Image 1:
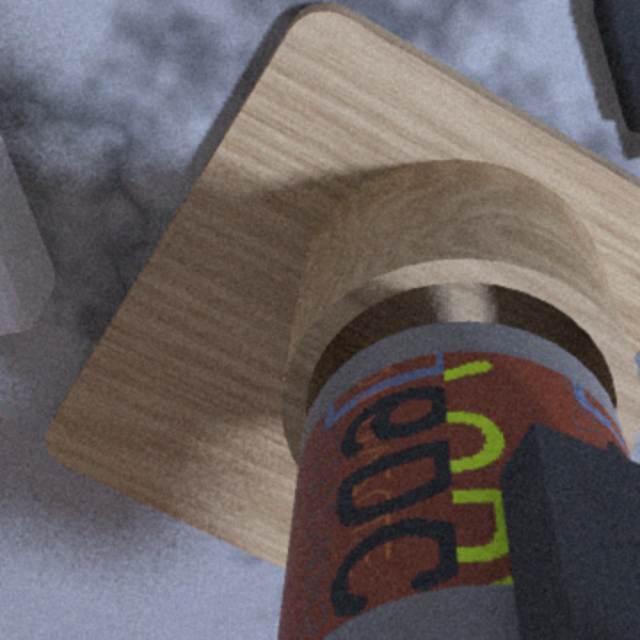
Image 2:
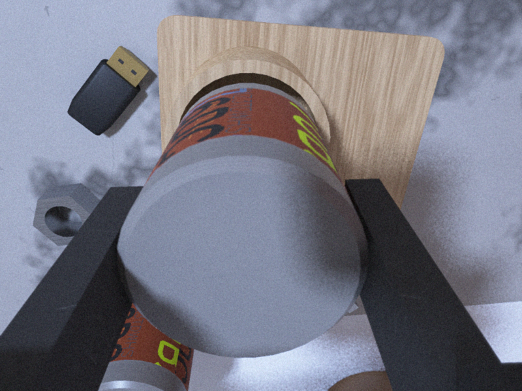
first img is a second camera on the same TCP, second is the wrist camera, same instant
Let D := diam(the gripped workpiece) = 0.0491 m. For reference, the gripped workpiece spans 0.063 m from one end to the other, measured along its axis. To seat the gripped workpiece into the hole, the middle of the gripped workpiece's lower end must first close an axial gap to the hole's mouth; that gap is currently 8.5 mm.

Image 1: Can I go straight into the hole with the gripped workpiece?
Yes. It's lined up and straight, so guide it straight in.
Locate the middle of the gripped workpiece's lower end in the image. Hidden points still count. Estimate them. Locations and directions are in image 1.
[460, 449]
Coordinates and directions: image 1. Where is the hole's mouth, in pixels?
[460, 414]
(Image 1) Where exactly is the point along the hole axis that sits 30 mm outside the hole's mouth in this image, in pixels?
[471, 559]
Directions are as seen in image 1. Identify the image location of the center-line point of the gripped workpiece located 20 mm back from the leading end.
[468, 547]
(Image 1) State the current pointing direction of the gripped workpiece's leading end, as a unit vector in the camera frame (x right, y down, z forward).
[0.02, -0.37, 0.93]
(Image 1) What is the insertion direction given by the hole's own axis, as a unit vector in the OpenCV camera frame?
[0.03, -0.39, 0.92]
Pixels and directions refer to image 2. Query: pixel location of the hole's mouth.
[248, 145]
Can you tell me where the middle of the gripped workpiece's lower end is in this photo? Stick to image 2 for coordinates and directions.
[248, 156]
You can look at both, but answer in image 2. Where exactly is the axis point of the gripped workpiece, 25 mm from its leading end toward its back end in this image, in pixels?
[247, 189]
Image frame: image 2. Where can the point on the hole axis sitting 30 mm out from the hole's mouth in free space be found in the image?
[248, 182]
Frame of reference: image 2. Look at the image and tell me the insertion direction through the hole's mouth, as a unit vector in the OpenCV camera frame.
[-0.03, -0.47, 0.88]
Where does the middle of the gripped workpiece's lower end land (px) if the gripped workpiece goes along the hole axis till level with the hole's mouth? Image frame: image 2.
[248, 147]
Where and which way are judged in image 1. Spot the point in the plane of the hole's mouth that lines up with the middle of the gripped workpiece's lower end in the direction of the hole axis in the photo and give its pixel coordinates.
[457, 413]
